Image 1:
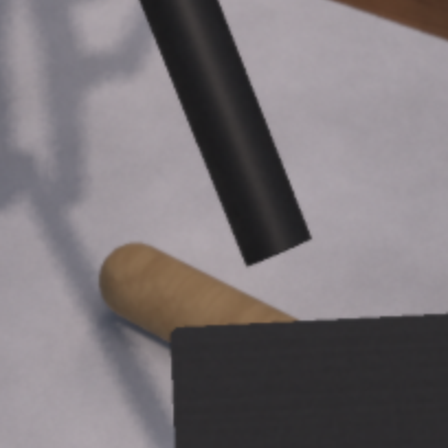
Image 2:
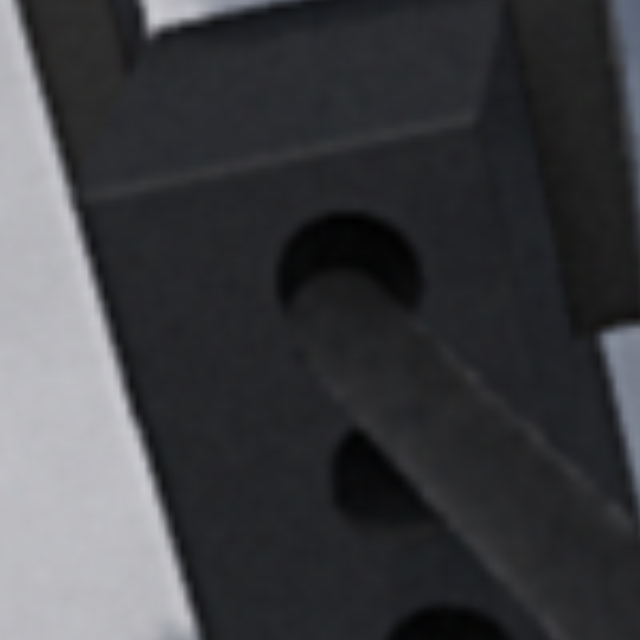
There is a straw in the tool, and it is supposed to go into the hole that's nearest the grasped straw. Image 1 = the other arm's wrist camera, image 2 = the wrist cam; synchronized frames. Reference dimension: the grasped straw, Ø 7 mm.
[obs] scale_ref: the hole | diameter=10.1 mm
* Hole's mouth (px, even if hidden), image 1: (281, 325)
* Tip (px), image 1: (279, 253)
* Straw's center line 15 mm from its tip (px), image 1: (221, 107)
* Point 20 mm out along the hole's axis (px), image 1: (274, 116)
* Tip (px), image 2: (339, 323)
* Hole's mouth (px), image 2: (349, 282)
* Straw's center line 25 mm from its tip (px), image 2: (438, 423)
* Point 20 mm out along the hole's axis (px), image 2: (318, 391)
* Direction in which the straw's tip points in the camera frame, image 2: [-0.27, -0.37, 0.89]
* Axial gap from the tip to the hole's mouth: 7.0 mm
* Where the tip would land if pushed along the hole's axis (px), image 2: (350, 286)
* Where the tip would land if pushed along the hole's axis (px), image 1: (281, 325)
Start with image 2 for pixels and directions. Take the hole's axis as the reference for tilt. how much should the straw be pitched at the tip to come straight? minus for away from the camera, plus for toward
+11.5°
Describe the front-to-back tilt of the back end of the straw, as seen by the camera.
Leaning toward the camera
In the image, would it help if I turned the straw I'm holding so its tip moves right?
Yes
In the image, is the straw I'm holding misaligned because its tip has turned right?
No
